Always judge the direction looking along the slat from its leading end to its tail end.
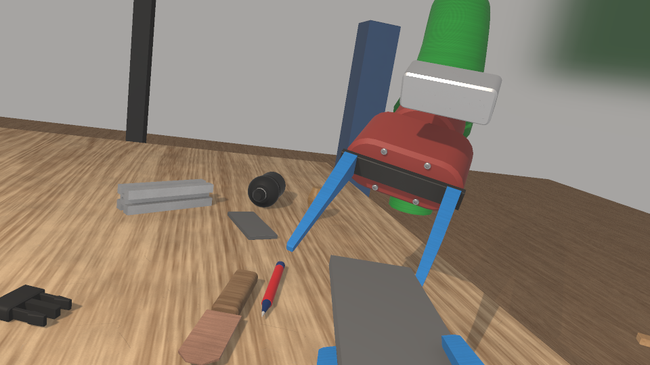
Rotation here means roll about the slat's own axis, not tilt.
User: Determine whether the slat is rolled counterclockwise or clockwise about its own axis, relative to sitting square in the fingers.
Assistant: counterclockwise

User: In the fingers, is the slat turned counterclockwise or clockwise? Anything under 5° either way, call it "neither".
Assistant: counterclockwise
